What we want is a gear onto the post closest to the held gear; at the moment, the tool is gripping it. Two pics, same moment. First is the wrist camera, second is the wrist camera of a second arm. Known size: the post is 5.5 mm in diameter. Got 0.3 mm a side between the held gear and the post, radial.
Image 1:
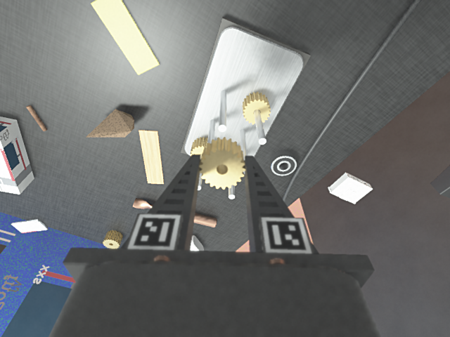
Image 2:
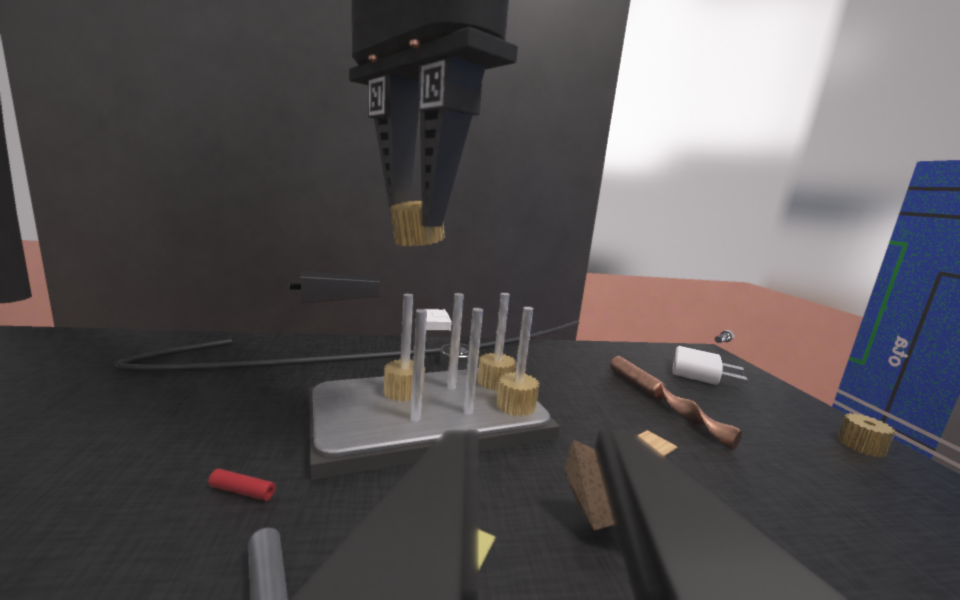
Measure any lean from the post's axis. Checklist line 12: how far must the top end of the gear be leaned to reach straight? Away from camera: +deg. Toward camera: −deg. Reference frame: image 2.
7°
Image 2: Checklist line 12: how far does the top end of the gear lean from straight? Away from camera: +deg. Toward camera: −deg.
-7°
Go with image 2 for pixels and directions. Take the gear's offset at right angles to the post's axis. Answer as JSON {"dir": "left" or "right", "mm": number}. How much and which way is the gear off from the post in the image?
{"dir": "left", "mm": 2.7}
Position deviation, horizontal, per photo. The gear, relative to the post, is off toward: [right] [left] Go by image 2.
Left
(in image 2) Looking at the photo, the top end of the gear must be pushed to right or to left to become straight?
right
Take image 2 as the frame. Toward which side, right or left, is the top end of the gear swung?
left
